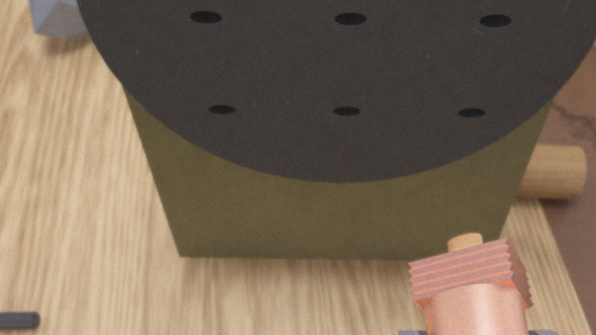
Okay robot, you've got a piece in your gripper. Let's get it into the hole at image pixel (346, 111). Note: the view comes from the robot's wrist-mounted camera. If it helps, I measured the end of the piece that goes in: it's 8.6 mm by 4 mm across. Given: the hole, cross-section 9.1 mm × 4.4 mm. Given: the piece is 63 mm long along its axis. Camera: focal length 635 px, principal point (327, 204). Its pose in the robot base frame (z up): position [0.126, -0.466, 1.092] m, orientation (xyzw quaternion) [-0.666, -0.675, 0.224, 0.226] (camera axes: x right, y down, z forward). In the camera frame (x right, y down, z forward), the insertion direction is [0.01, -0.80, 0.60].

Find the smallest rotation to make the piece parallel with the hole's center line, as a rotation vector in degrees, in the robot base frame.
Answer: [0, 0, 1]
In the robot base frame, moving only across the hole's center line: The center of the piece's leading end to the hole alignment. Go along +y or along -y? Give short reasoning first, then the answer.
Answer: Move right ≈ -30.3 mm, along [0.00, 0.99, 0.14]
Move to the far side ≈ 14.9 mm, along [0.00, 0.14, -0.99]
y: -30.3 × 0.99 + 14.9 × 0.14 = -27.9 mm
Answer: -y
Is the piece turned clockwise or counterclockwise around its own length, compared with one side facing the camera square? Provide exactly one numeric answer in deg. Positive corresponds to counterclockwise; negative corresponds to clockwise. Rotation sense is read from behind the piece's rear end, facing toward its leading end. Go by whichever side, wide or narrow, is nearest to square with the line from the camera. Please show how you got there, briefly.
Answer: Across its leading end, its midline runs from (449, 242) to (480, 234)
Square to the camera, that would run from (448, 240) to (481, 237)
So it's rolled about 16° counterclockwise
Answer: +16
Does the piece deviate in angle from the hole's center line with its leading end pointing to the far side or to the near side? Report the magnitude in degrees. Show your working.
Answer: If it were straight, the piece would be seen about 57° from end-on
It's seen about 56° from end-on
Its rear end leans 57 - 56 = 1° to the near side, so its leading end points to the far side
Answer: Far side, 1°
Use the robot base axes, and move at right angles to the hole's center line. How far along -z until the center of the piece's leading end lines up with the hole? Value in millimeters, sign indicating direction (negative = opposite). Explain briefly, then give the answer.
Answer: Move right ≈ -30.3 mm, along [0.00, 0.99, 0.14]
Move to the far side ≈ 14.9 mm, along [0.00, 0.14, -0.99]
z: -30.3 × 0.14 + 14.9 × -0.99 = -19.0 mm
Answer: +19.0
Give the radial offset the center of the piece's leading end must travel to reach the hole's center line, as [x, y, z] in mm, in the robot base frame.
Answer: [0.0, -27.9, -19.0]
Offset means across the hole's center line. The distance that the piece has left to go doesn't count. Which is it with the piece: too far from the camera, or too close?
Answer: Too close to the camera, 14.9 mm.
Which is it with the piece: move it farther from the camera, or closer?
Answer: Move it farther from the camera, 14.9 mm.
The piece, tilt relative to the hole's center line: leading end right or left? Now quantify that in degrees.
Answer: Right, 1°
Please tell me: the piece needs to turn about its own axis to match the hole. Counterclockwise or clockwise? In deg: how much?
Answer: Clockwise, 30°
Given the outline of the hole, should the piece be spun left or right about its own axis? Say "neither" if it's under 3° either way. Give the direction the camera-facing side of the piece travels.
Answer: Right
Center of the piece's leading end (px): (464, 238)
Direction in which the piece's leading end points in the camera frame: [0.03, -0.80, 0.60]
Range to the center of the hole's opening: 21.1 cm
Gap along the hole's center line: 62.7 mm
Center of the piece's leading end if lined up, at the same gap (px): (348, 276)
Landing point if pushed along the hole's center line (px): (440, 68)
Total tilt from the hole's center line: 1°
